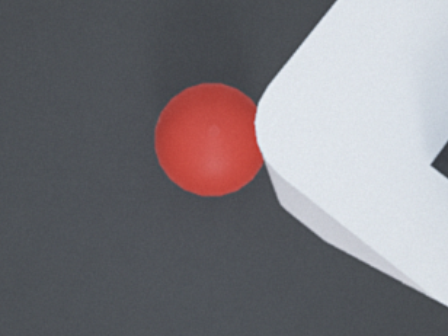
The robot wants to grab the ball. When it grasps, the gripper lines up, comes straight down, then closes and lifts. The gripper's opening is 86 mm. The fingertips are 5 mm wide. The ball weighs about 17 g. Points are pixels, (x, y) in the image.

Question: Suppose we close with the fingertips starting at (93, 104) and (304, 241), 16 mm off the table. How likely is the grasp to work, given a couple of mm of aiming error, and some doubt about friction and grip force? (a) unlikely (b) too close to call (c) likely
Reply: b
